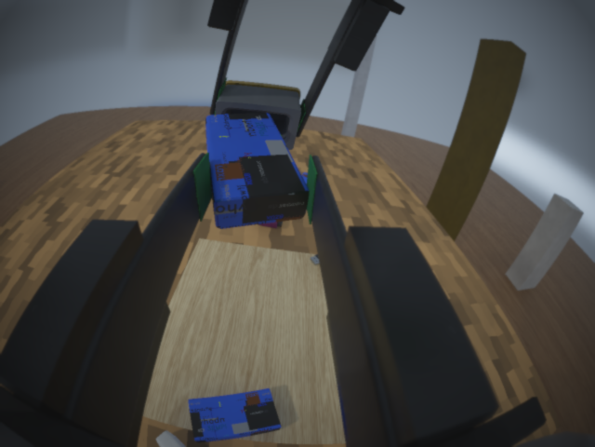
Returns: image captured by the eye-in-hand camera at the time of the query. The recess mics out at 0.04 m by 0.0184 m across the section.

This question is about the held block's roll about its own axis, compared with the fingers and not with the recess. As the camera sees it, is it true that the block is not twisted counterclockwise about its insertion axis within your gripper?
Yes
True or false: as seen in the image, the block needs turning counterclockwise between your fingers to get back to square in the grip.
True
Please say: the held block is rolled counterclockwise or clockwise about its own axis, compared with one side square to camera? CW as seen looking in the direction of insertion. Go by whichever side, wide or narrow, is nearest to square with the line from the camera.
Clockwise
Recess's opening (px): [256, 126]
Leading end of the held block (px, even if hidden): [237, 125]
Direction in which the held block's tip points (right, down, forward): [-0.30, -0.75, 0.59]
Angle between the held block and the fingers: 22 degrees
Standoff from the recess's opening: 6.1 mm
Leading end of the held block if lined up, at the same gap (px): [255, 130]
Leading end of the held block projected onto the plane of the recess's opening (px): [239, 121]
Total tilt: 16 degrees
